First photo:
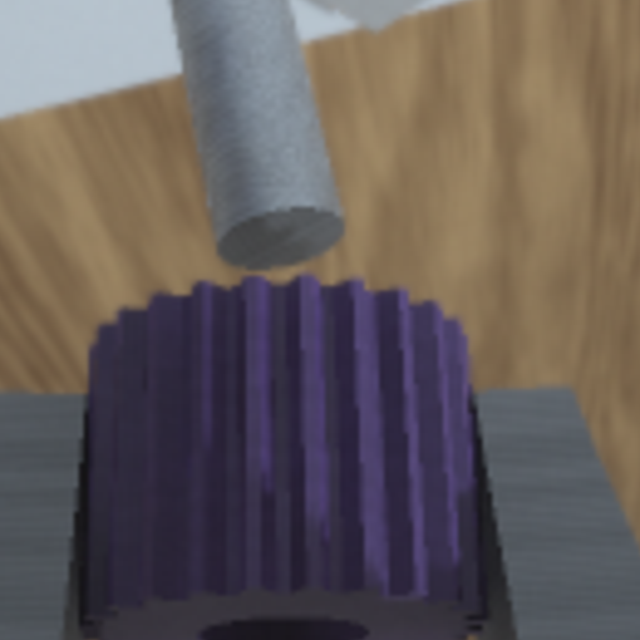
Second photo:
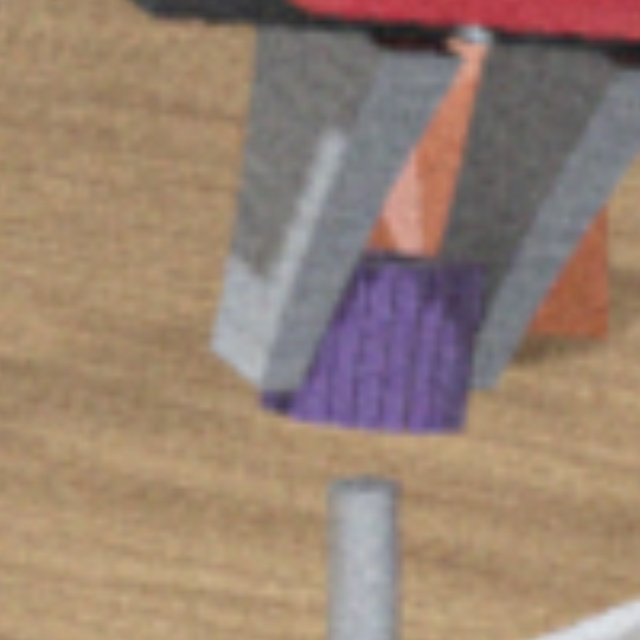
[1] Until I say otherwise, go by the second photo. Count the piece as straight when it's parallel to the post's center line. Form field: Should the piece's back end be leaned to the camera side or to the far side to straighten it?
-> The back end should be leaned 7° to the camera side.
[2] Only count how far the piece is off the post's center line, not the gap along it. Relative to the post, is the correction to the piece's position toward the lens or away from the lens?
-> Toward the lens
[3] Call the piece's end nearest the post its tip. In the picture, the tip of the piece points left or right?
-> left
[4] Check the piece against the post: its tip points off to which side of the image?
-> Left
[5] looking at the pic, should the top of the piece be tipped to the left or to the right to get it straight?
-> left
